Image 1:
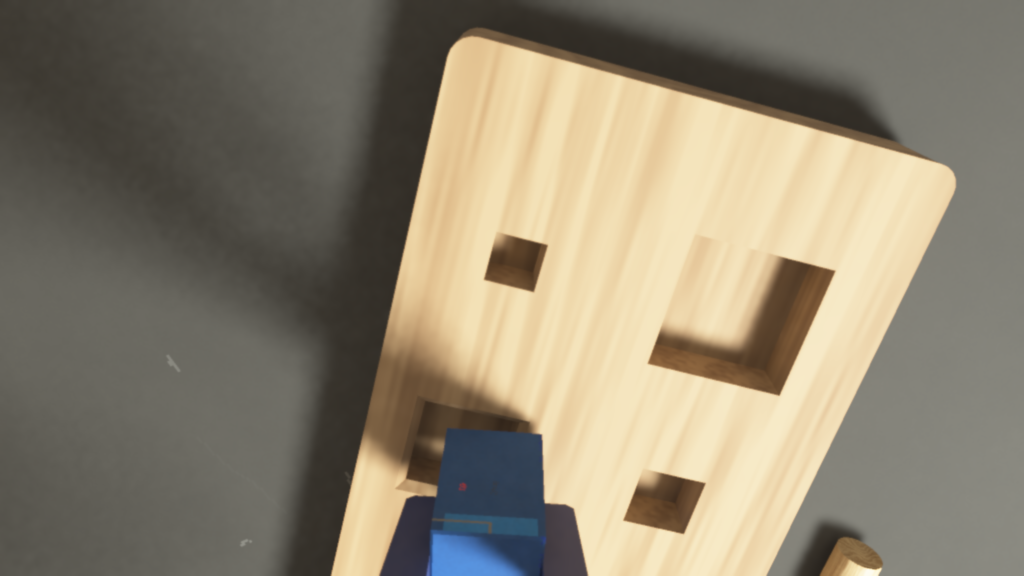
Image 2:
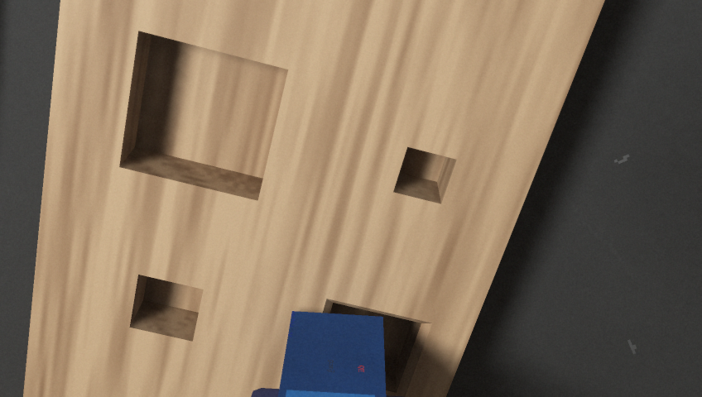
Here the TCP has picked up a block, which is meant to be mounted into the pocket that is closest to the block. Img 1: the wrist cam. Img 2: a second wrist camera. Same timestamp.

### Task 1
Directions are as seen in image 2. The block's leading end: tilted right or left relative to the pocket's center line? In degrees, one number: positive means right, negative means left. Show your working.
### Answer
Leading end at (335, 350)
10 mm back along its center line: (333, 376)
If it were straight, that would be at (333, 376)
The difference has a component of 0.2 px right
At about 4.34 px/mm, that's 0.2 / 4.34 = 0.0 mm
Its back end leans asin(0.0 / 10) = 0° that way
So: 0

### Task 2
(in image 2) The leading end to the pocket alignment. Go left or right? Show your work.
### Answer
Leading end at (335, 350), pocket at (365, 353)
Gap along the axis ≈ 1.7 mm
Pushed straight in, it lands at (335, 345)
Its miss has a component of 30.3 px left
Scale that way ≈ 4.08 px/mm
Offset = 30.3 / 4.08 = 7.4 mm
So: right

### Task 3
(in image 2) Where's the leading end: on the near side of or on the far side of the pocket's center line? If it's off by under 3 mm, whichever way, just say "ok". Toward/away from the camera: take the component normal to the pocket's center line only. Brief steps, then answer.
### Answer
Image 2: leading end at (335, 350), pocket at (365, 353)
Image 1: leading end at (492, 468), pocket at (460, 456)
Let g be the gap along the axis, d the offset away from image 2's camera, and s the offset to the right in image 2
s ≈ -7.4 mm
In image 2 it looks -0.8 mm out along the axis: 0.6 g + 0.8 d + 0.03 s = -0.8
In image 1 it looks 2.1 mm out along the axis: 0.57 g - 0.82 d + 0.08 s = 2.1
Solving: g = 1.8 mm, d = -2.1 mm
So: ok

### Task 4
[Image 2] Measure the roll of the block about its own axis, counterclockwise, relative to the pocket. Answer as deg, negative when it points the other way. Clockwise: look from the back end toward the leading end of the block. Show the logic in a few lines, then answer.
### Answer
Across its leading end, its midline runs from (293, 347) to (377, 352)
Matched to the pocket, that would run from (294, 340) to (375, 359)
So it's rolled about 11° counterclockwise
So: 11
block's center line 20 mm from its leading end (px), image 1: (488, 527)
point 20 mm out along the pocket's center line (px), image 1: (454, 511)
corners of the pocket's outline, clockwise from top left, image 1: (424, 405), (519, 427), (495, 504), (404, 484)
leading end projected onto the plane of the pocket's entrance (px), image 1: (492, 464)

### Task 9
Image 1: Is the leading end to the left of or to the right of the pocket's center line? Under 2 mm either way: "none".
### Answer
right

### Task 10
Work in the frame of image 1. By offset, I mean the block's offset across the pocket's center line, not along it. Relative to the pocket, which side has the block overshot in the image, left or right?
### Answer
Right
